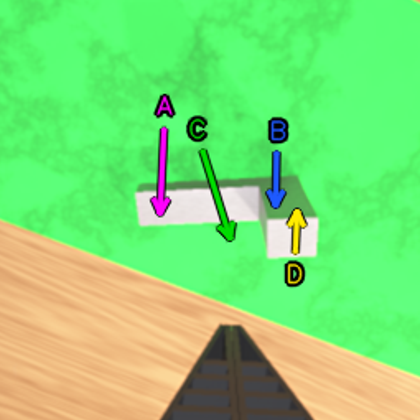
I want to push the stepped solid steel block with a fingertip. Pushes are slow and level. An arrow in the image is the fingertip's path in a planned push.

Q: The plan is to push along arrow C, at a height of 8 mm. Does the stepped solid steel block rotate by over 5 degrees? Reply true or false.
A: true
